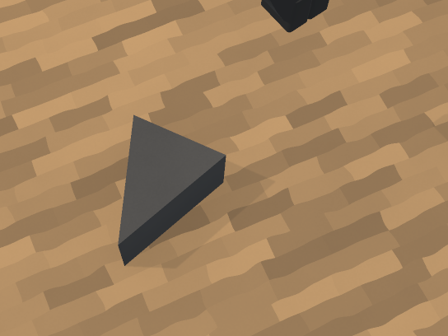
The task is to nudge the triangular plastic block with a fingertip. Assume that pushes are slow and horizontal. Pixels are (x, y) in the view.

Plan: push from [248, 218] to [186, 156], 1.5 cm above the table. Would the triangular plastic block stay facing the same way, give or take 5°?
No.
